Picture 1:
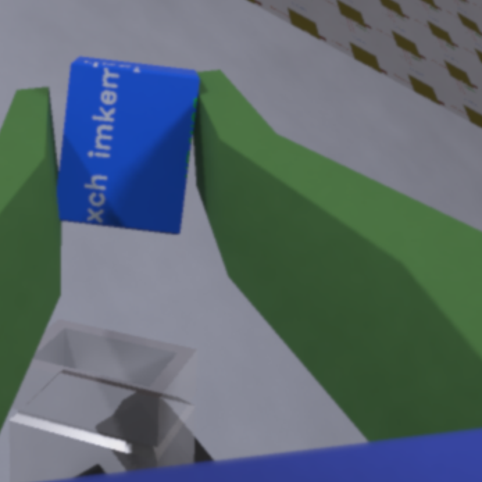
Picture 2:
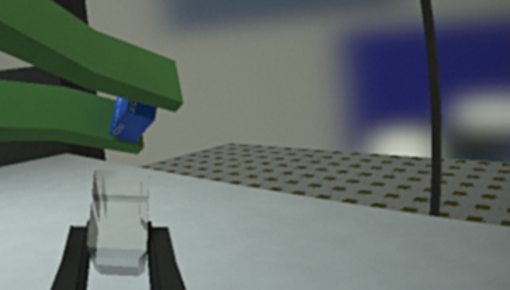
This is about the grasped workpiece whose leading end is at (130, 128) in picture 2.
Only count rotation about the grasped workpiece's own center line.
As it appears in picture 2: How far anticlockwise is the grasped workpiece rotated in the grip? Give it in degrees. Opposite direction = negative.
5
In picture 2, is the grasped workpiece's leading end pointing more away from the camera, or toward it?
Toward
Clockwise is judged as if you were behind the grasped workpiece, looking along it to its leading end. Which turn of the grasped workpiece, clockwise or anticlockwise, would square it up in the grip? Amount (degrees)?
5° anticlockwise
